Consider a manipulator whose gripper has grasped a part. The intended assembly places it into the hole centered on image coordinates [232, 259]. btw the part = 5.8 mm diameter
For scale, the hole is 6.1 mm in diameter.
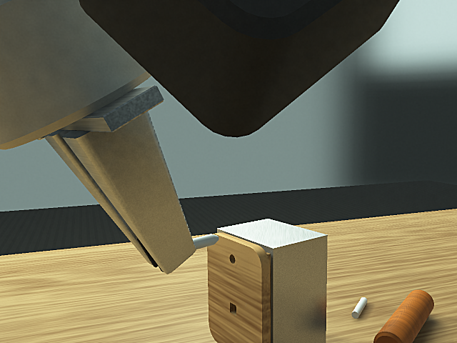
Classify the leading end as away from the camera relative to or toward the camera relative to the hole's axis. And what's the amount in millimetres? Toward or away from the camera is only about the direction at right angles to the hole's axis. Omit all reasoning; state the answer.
Toward, 39.9 mm
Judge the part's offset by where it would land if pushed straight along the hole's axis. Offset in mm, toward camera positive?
39.9 mm
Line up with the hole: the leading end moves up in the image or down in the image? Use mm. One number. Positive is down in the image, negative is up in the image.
13.5
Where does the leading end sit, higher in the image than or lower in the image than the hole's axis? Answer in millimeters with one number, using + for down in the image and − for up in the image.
-13.5
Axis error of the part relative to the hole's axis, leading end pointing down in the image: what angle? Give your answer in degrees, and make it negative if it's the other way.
-2
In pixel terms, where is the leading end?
x=217, y=238
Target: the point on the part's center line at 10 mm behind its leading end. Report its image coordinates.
x=201, y=242
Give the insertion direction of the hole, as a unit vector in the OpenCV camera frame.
[0.81, -0.08, 0.58]
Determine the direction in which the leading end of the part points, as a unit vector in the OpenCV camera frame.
[0.80, -0.12, 0.59]
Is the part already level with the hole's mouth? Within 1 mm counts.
No
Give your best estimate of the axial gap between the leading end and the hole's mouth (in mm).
33.0 mm
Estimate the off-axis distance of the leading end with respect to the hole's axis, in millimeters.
42.1 mm
